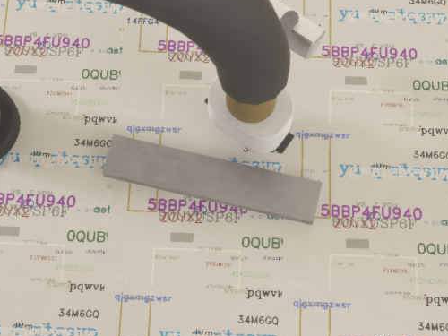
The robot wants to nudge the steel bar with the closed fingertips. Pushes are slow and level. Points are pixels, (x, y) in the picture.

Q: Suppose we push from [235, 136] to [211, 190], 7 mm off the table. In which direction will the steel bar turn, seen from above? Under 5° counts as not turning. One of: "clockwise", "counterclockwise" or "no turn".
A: clockwise
